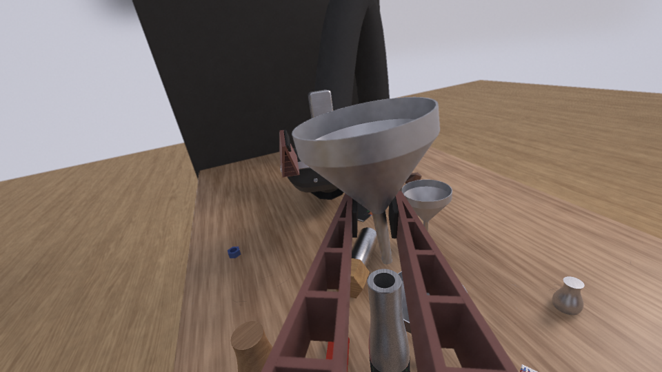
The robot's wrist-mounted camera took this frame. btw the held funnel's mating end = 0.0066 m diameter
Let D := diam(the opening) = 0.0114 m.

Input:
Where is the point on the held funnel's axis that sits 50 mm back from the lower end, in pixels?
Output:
[371, 173]

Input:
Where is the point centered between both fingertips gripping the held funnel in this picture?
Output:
[373, 203]

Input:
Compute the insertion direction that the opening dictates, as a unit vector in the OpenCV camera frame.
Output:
[0.13, 0.89, 0.45]

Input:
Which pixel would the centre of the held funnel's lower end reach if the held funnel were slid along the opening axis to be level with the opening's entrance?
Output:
[388, 278]

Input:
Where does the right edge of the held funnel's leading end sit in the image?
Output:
[392, 260]

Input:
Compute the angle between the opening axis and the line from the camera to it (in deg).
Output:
46°

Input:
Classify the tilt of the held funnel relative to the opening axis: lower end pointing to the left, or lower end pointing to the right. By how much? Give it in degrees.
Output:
Right, 5°

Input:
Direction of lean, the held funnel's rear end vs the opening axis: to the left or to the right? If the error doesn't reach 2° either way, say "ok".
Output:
Left

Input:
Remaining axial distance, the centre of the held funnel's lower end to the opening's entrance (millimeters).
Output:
12 mm

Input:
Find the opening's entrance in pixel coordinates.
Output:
[384, 280]

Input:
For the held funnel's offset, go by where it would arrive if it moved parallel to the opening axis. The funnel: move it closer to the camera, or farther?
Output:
Closer

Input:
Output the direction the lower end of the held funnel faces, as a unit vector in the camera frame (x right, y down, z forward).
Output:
[0.22, 0.88, 0.41]

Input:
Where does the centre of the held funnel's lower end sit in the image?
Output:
[387, 261]

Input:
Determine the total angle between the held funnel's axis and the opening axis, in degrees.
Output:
5°
